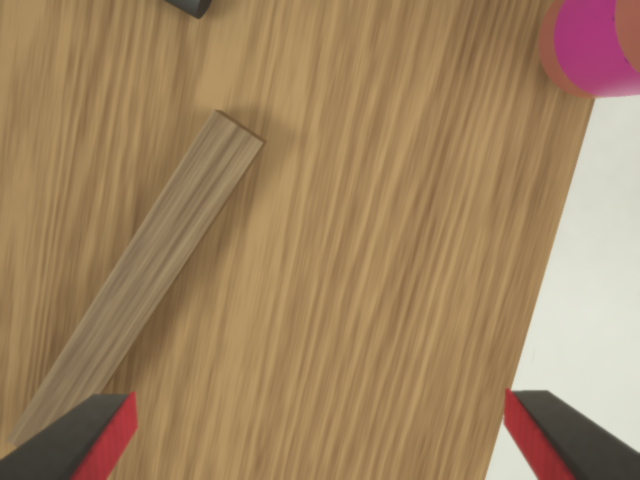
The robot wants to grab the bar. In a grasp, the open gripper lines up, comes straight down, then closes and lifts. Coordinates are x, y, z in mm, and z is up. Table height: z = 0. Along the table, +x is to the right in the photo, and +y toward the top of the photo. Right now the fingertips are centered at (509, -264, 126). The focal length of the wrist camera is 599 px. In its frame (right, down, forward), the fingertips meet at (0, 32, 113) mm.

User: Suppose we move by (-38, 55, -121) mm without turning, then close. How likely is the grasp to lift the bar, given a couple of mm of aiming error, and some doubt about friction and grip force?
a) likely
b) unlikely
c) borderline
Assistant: b

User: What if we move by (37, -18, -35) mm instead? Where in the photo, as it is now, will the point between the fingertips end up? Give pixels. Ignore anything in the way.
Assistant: (468, 408)

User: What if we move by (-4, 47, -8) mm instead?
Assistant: (301, 150)

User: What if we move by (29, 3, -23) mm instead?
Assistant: (448, 349)
